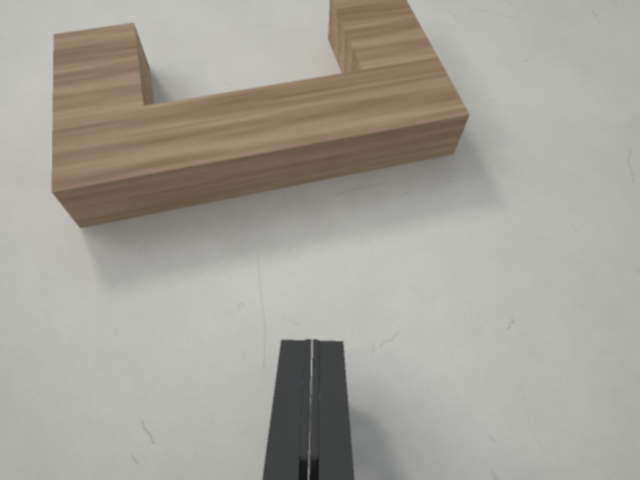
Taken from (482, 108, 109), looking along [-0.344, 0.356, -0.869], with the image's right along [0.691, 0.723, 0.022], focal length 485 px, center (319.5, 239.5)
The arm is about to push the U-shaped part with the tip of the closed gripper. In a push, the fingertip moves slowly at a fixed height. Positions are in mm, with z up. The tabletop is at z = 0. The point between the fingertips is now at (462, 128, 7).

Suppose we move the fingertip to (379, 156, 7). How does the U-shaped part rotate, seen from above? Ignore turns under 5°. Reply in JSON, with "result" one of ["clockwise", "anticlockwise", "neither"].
{"result": "clockwise"}
